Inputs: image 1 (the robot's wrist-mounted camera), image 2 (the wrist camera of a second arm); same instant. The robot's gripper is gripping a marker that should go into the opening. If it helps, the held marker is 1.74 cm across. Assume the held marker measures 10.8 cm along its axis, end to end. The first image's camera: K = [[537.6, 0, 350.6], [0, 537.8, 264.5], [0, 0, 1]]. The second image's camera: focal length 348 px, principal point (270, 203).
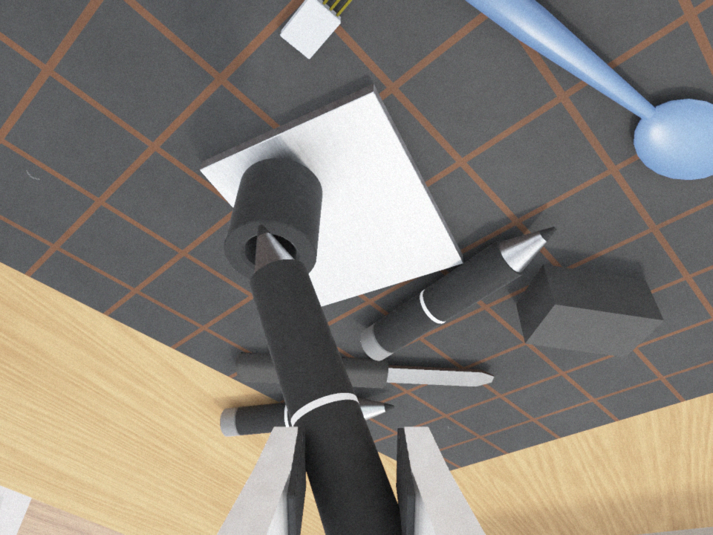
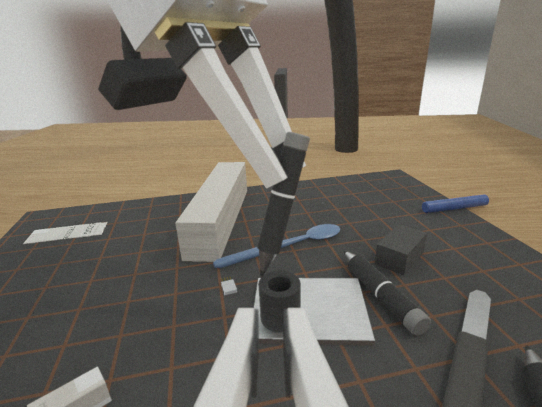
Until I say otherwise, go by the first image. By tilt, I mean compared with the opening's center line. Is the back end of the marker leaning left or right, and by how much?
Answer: Right, 23°
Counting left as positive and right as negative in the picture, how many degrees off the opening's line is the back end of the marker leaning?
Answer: -23°
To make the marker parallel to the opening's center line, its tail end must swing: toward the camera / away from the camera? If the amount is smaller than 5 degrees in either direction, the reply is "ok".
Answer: ok
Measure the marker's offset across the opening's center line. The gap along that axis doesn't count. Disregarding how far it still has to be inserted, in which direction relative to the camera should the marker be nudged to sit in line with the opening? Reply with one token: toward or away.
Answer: away
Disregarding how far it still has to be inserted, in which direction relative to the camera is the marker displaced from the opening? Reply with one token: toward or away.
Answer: toward
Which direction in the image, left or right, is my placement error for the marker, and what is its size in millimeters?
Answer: Left, 4.8 mm
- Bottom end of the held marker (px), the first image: (260, 226)
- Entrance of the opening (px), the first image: (270, 255)
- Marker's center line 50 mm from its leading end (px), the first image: (308, 363)
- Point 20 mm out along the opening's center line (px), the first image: (262, 301)
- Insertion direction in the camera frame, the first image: [0.03, -0.74, 0.68]
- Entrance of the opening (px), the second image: (279, 282)
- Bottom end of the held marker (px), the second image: (261, 276)
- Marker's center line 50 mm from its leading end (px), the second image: (278, 213)
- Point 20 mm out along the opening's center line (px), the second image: (278, 260)
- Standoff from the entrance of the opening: 1.7 mm
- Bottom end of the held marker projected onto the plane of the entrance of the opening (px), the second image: (261, 277)
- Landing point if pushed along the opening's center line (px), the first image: (261, 222)
